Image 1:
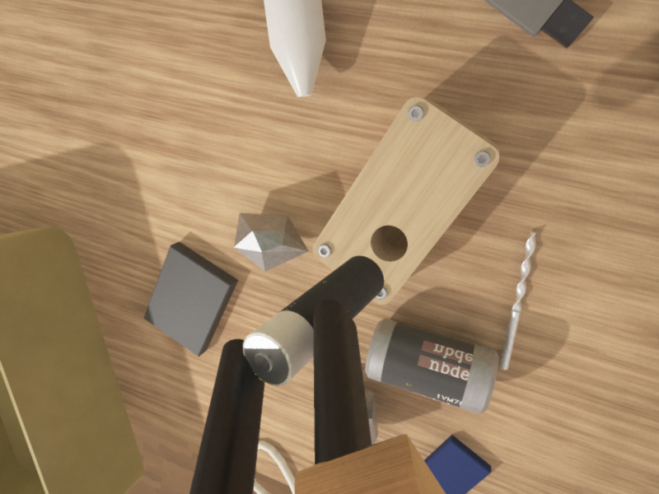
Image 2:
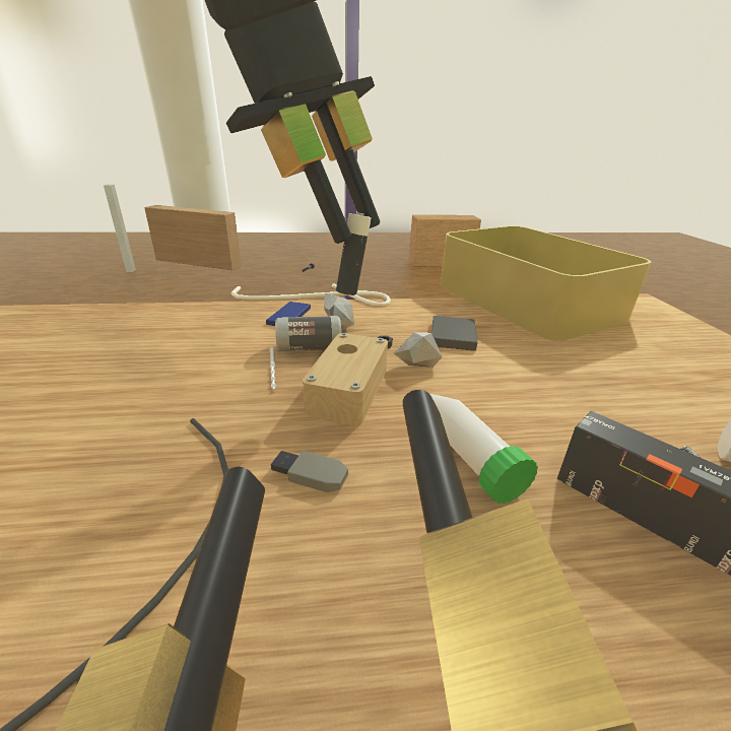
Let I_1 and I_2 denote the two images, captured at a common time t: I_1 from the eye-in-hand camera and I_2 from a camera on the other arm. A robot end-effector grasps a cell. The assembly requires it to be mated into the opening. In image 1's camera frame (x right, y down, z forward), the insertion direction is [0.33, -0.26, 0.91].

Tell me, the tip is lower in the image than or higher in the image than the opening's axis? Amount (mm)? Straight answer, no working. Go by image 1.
Higher, 1 mm
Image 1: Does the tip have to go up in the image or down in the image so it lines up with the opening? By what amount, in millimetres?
Down, 1 mm
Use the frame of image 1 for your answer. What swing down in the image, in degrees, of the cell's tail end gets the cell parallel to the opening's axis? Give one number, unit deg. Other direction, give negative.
-6.5
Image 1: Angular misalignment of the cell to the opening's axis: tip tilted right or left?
Right
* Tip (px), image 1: (364, 276)
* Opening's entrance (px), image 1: (389, 243)
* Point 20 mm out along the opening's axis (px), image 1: (377, 257)
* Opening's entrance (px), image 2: (347, 349)
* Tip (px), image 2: (346, 292)
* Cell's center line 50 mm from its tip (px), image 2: (360, 215)
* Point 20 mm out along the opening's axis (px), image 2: (347, 323)
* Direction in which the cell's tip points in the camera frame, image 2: [-0.19, 0.92, 0.34]
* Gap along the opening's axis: 43 mm
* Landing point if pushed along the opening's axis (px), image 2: (345, 349)
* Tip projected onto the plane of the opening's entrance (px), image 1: (392, 242)
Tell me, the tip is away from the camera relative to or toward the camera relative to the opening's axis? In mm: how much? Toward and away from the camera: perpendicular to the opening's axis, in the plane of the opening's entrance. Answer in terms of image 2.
Toward, 1 mm
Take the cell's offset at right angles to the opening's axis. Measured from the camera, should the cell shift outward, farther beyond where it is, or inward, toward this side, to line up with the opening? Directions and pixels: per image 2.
Outward
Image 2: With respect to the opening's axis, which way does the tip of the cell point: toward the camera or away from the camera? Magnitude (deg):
Toward, 9.6°
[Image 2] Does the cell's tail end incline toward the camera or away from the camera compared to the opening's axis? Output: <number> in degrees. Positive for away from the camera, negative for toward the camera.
+9.6
